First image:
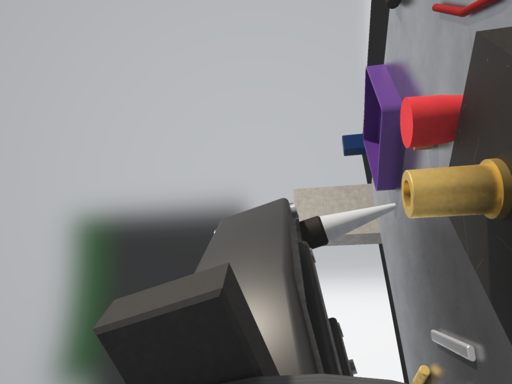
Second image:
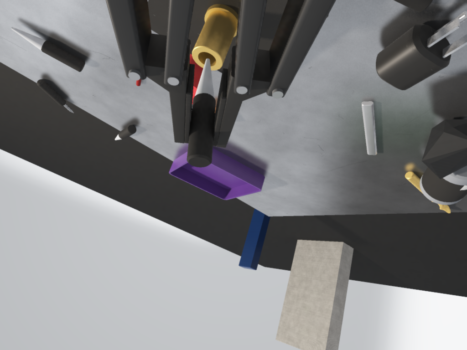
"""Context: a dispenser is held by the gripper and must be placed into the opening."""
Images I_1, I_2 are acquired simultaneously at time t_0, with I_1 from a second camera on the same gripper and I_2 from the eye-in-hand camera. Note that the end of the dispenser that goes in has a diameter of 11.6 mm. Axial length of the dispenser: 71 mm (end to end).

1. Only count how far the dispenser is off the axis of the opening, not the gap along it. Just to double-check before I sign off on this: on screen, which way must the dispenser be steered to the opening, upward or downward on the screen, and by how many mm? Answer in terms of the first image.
Upward, 5 mm

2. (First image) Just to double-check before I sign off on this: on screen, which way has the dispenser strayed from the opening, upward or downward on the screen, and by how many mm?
Downward, 5 mm

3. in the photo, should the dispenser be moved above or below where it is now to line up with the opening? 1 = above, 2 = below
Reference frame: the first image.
1

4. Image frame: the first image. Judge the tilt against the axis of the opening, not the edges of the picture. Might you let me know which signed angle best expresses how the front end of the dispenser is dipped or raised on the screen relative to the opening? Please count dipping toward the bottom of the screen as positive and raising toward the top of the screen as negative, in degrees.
-15°

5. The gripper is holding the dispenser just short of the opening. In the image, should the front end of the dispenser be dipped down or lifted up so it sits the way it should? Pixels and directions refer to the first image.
down

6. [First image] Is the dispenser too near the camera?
Yes

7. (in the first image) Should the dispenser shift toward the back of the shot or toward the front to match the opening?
Toward the back

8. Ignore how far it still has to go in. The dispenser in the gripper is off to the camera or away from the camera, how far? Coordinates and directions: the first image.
To the camera, 6 mm.
